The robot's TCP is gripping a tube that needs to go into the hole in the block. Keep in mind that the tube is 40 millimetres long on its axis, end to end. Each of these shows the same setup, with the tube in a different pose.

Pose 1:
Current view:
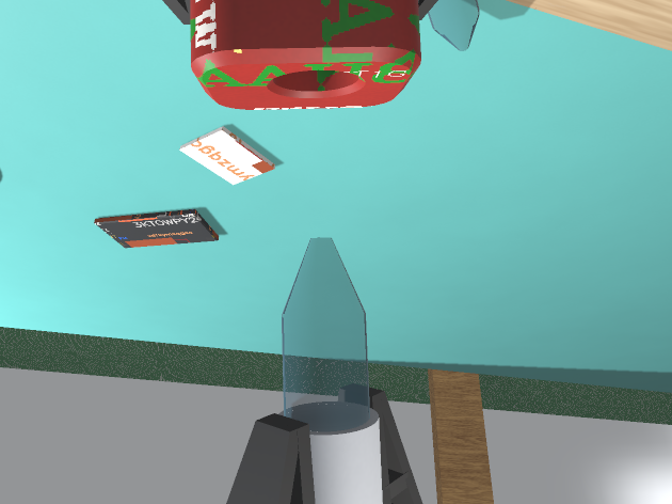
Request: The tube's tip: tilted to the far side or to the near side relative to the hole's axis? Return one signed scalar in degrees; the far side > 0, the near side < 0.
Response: -0.1
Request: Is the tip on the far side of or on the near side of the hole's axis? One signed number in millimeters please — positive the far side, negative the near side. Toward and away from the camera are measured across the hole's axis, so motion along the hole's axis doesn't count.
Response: 0.0
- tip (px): (321, 237)
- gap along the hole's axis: 25.1 mm

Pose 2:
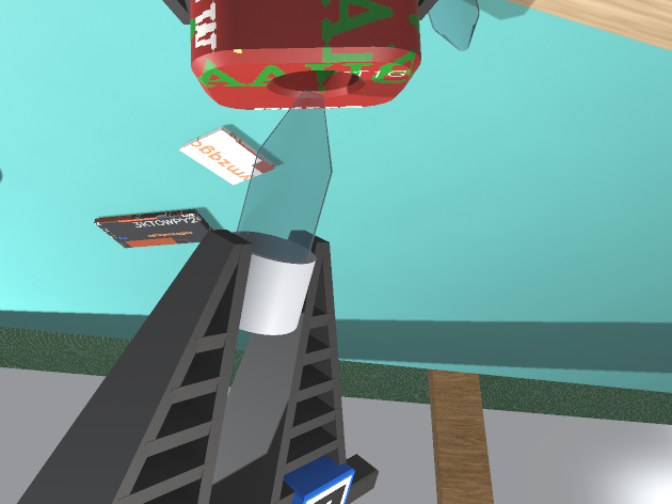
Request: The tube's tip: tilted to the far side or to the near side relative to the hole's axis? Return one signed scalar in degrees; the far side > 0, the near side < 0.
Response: -13.8
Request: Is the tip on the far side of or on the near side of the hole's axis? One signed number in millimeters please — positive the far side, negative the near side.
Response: 1.6
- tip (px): (313, 92)
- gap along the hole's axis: 0.8 mm

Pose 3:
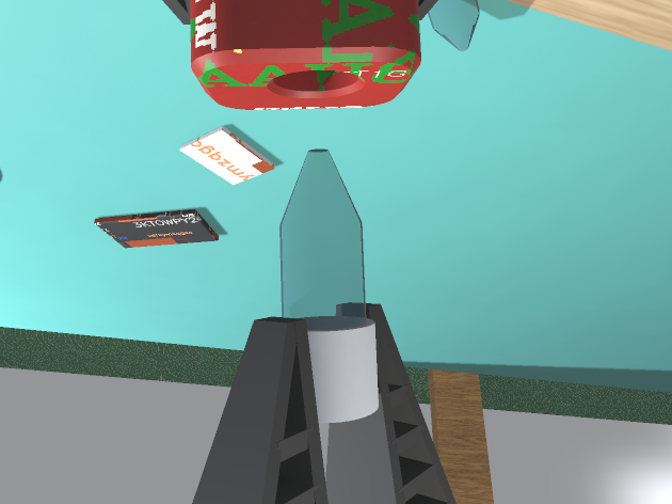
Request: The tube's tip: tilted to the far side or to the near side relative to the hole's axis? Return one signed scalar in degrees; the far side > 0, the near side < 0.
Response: 0.0
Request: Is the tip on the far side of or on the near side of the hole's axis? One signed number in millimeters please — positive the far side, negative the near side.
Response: 0.0
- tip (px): (318, 150)
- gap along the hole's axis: 10.9 mm

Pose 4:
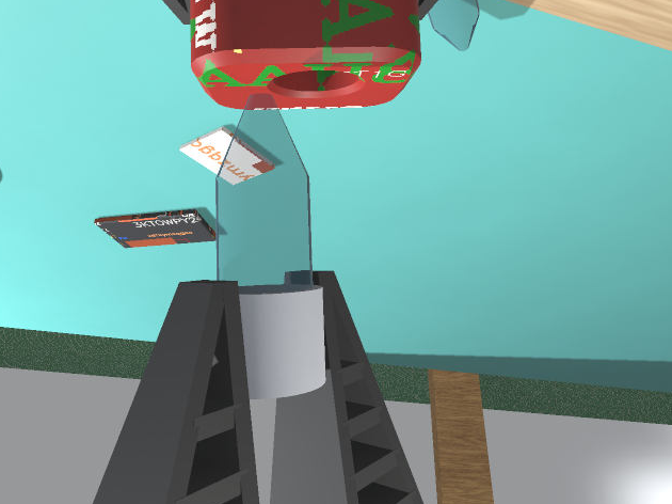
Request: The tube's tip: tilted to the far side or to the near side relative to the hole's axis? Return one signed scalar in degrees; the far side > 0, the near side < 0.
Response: 0.1
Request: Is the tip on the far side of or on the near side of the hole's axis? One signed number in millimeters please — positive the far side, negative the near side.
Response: -10.3
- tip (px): (261, 96)
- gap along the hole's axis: 4.4 mm

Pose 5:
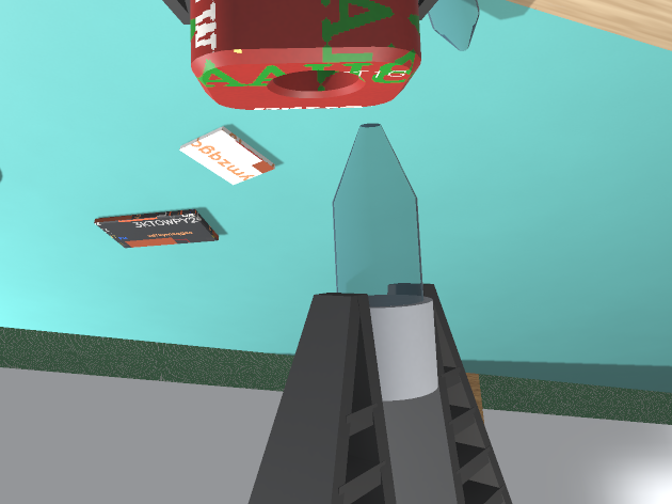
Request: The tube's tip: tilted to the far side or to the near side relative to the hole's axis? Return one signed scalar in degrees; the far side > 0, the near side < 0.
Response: -0.8
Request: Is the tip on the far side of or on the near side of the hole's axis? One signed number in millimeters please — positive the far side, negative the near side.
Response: -2.1
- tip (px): (370, 125)
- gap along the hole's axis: 7.5 mm

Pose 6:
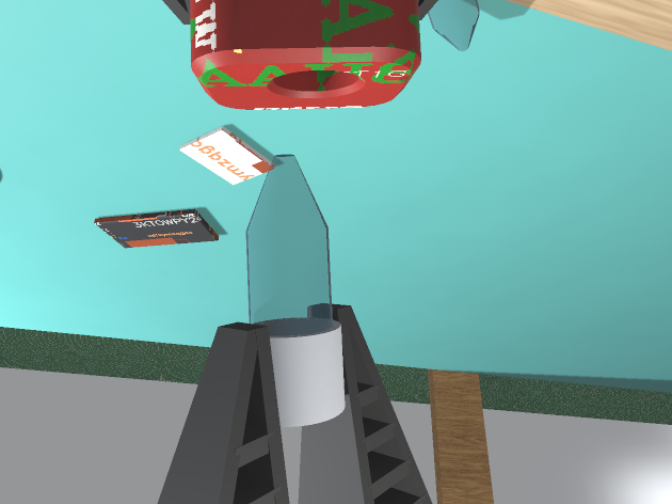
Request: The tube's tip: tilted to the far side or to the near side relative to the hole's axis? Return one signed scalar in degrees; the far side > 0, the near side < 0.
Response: -2.3
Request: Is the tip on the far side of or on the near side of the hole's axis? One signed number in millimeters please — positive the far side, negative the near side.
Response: 0.3
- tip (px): (284, 155)
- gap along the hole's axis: 11.5 mm

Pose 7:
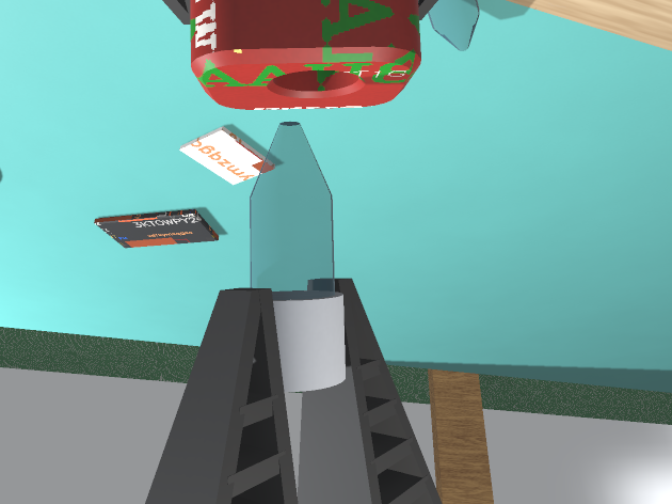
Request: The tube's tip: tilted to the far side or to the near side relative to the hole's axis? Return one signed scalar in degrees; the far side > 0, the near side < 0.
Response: 0.0
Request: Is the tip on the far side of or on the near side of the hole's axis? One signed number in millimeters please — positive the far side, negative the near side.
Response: -0.5
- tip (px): (289, 123)
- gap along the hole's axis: 6.4 mm
